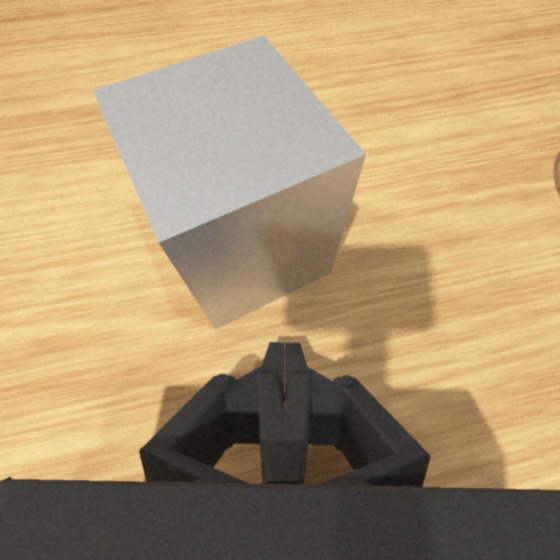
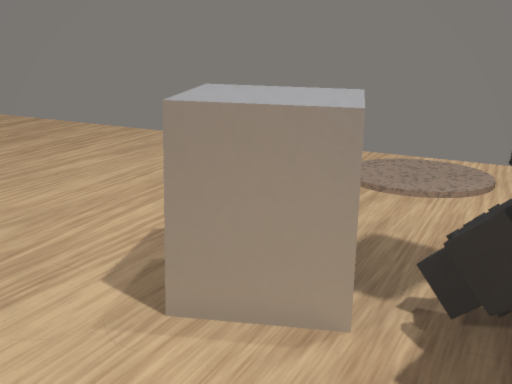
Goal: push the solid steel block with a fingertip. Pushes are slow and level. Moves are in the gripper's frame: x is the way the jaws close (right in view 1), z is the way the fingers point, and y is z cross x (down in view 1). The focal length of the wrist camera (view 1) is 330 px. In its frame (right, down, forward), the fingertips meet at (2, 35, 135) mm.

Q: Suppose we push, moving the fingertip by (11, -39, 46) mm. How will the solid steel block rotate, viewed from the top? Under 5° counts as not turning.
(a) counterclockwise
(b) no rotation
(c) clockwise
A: a

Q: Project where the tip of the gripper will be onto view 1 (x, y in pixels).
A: (307, 239)

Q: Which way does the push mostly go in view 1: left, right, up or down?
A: up

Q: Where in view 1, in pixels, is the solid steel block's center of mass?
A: (236, 200)

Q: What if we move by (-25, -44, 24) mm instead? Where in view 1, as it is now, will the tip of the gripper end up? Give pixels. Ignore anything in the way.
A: (226, 242)
